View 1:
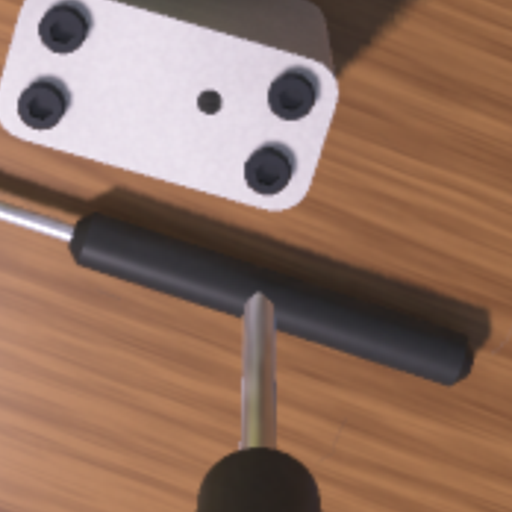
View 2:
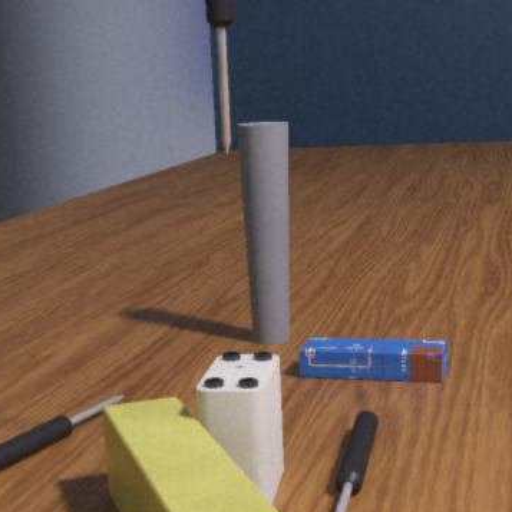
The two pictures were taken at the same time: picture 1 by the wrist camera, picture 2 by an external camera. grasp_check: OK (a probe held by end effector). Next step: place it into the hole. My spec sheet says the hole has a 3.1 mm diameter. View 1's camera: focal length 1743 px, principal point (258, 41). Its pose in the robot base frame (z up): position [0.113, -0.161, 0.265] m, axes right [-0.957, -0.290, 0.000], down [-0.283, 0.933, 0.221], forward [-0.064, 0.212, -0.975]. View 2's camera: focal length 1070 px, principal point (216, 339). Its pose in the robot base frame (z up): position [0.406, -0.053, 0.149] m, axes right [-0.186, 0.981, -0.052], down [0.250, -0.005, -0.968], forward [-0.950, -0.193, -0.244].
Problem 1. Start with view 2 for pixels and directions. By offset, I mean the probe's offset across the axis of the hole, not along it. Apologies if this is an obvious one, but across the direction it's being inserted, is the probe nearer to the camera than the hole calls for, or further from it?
further
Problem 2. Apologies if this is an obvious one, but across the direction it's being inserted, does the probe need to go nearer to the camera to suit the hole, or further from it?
nearer
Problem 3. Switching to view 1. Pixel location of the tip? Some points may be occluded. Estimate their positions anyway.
(258, 294)
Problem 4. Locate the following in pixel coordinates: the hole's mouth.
(209, 102)
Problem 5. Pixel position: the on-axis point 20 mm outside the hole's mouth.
(204, 149)
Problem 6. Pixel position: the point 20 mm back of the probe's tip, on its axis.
(258, 392)
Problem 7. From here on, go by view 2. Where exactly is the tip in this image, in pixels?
(227, 154)
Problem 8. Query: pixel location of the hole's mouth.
(238, 367)
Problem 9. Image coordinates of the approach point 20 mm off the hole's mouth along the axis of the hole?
(235, 301)
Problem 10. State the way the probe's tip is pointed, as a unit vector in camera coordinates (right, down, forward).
[0.05, 0.97, 0.24]
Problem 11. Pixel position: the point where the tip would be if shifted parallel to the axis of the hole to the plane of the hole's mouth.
(237, 361)
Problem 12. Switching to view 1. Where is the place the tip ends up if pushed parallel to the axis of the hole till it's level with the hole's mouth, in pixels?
(258, 105)
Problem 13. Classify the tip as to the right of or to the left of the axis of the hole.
right
